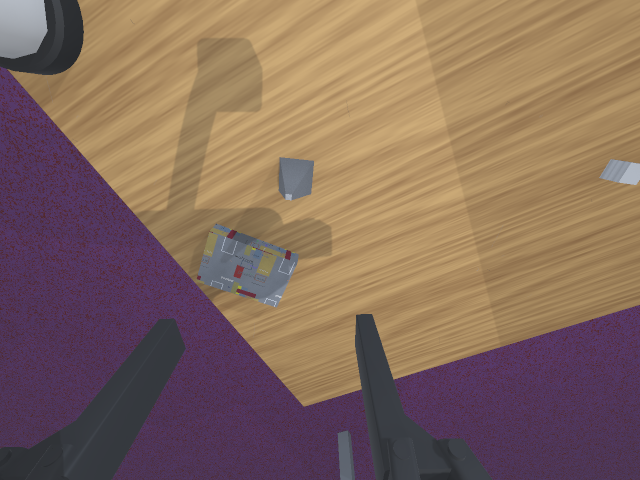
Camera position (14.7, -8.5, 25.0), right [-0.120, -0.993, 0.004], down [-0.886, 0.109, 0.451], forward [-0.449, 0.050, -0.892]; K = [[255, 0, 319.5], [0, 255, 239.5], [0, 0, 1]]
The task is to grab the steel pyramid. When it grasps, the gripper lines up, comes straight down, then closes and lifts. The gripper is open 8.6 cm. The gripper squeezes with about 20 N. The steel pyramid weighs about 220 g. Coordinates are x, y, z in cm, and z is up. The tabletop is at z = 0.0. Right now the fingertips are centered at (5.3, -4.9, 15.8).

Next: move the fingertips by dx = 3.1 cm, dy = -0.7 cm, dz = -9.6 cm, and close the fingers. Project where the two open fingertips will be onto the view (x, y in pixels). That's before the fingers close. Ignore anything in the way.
(235, 207) and (346, 203)

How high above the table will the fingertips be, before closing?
6.2 cm

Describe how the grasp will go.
It's held firmly, and lifts cleanly.
